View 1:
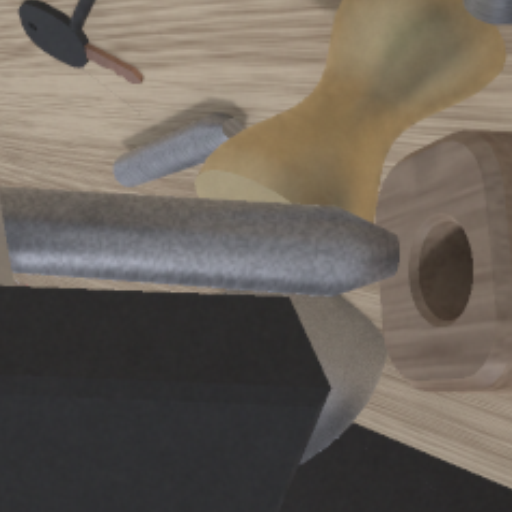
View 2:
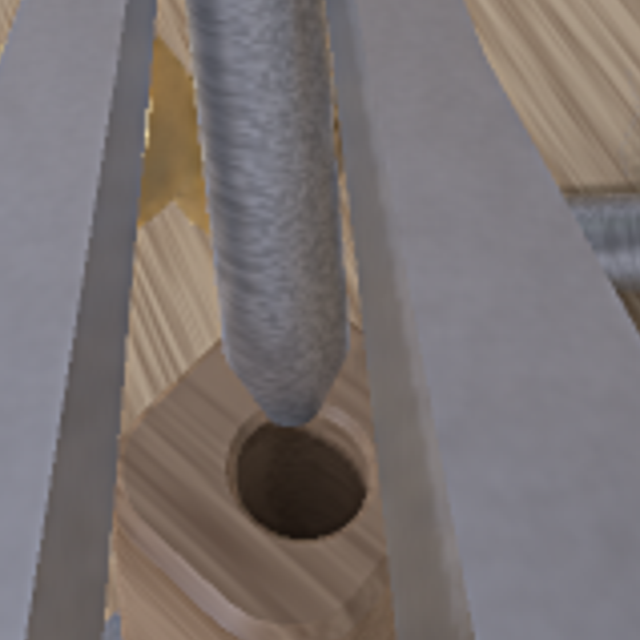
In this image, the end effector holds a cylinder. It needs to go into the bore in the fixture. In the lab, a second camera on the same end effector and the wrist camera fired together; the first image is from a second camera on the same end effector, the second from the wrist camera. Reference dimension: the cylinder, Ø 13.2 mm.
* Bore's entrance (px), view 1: [439, 270]
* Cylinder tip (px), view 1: [392, 255]
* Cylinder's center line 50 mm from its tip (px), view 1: [39, 231]
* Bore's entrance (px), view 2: [302, 467]
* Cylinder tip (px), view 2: [292, 402]
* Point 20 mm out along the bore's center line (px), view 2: [304, 333]
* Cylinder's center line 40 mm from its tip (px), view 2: [261, 68]
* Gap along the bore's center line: 5 mm
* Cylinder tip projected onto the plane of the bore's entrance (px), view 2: [291, 431]
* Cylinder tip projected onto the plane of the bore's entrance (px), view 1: [424, 256]
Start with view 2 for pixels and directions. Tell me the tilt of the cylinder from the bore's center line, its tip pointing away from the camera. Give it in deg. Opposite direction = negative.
-8.8
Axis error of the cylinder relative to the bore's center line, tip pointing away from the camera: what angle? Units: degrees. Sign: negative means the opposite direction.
-8.8
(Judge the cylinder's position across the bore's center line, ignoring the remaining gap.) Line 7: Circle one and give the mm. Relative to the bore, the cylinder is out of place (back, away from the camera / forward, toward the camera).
Back, away from the camera, 4 mm
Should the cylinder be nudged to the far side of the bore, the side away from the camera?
No
